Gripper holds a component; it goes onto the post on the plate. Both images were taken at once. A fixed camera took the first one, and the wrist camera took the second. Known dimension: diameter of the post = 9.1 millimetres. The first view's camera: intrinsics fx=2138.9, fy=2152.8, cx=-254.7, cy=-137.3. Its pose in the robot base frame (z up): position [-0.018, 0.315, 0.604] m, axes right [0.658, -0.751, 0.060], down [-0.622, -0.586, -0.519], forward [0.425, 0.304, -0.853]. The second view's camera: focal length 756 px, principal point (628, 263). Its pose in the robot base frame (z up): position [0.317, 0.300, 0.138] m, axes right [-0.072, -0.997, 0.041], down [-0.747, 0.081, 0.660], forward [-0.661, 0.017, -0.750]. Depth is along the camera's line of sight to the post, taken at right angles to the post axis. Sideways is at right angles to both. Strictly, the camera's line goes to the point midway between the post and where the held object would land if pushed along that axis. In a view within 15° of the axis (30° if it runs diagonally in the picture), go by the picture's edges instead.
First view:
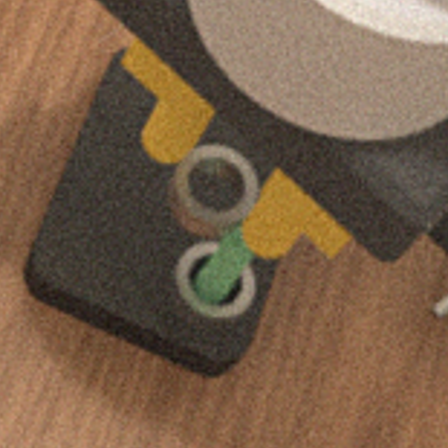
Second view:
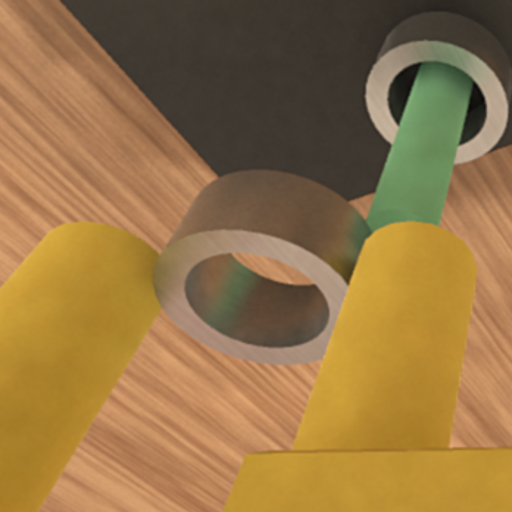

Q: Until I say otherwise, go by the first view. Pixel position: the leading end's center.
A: (207, 199)

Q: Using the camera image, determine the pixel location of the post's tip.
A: (246, 236)

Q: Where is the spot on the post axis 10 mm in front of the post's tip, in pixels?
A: (255, 222)

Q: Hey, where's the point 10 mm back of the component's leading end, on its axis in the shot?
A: (215, 185)

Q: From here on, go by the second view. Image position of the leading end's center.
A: (286, 240)

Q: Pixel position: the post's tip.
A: (399, 237)

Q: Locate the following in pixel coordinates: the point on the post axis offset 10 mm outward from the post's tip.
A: (383, 291)

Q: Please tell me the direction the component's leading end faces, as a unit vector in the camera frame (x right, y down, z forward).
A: [-0.03, -0.68, 0.73]

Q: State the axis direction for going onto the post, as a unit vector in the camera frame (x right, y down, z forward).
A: [-0.04, -0.66, 0.75]

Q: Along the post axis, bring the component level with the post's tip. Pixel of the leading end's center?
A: (287, 238)

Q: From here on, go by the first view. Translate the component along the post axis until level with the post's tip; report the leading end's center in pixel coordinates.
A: (207, 199)

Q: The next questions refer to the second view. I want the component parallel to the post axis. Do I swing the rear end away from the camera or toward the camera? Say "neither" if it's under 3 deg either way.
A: neither

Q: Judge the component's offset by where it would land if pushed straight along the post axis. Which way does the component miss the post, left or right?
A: left
